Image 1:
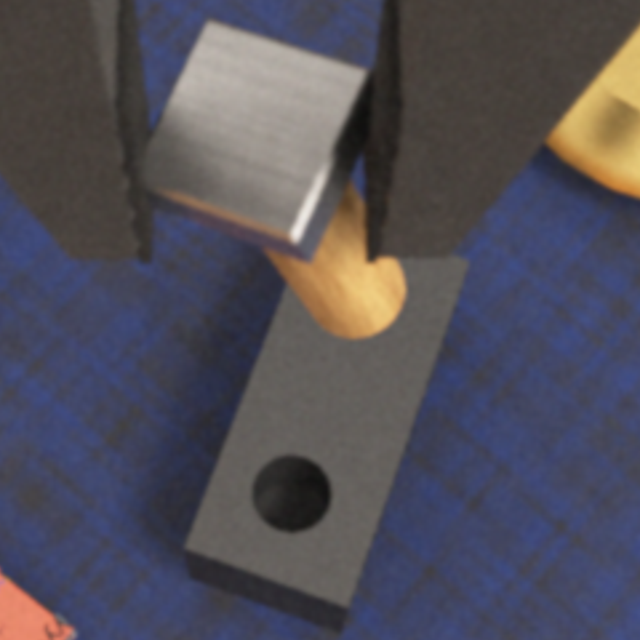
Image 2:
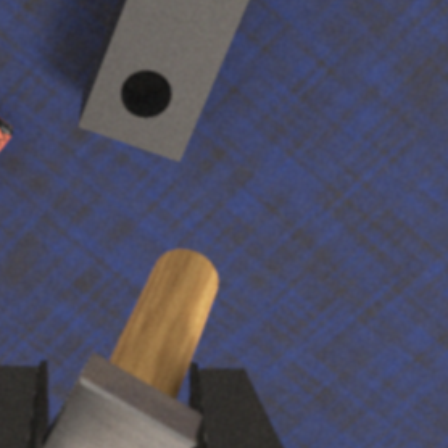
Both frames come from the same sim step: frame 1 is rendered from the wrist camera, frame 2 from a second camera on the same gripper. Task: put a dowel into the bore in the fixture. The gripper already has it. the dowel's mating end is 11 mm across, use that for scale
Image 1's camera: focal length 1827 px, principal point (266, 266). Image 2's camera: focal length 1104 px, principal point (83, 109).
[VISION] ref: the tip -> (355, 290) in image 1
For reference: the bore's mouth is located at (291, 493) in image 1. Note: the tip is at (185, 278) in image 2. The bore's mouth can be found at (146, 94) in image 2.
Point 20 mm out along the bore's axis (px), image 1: (294, 459)
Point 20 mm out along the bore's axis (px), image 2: (147, 125)
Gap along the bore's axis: 88.9 mm
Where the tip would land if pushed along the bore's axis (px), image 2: (169, 92)
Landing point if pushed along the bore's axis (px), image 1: (327, 490)
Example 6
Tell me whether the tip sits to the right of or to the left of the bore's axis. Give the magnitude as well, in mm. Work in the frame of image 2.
Right, 5.7 mm
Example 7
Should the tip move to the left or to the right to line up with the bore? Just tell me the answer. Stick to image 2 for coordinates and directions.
Left
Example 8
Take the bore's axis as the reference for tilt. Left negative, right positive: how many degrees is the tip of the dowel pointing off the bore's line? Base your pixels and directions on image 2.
15°
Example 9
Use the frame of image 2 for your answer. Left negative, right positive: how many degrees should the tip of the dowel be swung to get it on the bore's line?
-15°
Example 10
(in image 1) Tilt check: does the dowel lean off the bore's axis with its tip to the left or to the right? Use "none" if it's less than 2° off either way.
Right
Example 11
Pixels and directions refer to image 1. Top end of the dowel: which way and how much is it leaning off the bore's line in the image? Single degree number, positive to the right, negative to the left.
-15°
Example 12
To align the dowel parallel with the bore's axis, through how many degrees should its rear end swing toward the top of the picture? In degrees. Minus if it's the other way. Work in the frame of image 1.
1
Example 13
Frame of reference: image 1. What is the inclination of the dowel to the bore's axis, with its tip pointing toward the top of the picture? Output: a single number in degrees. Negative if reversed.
1
